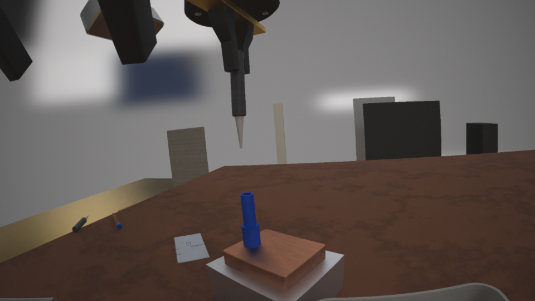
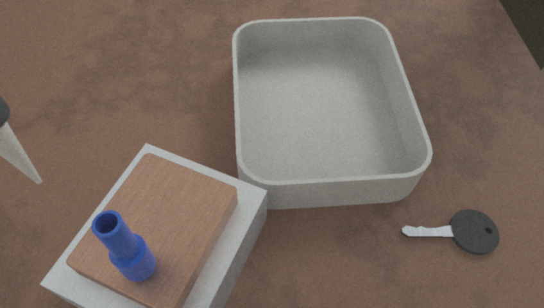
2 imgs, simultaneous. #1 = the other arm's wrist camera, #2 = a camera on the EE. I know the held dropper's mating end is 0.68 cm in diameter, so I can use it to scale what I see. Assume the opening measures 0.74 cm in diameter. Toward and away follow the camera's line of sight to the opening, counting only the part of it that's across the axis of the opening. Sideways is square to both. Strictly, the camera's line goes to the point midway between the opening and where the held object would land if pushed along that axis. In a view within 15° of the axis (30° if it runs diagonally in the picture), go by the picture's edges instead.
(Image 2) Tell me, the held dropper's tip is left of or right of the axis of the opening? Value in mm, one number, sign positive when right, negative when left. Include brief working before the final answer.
Leading end at [39, 181], opening at [106, 223]
Gap along the axis ≈ 33.6 mm
Pushed straight in, it lands at [86, 233]
Its miss has a component of 21.6 px left
Scale that way ≈ 3.34 px/mm
Offset = 21.6 / 3.34 = 6.5 mm
=> -6.5
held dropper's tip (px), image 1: [241, 148]
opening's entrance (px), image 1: [246, 193]
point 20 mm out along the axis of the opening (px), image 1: [244, 167]
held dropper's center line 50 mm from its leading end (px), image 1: [237, 82]
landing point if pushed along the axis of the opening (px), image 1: [245, 191]

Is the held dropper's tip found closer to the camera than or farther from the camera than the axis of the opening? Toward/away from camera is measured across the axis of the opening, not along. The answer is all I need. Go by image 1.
farther

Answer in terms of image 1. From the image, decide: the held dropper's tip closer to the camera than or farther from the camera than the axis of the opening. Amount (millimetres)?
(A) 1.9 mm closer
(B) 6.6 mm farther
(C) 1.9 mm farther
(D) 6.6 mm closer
B
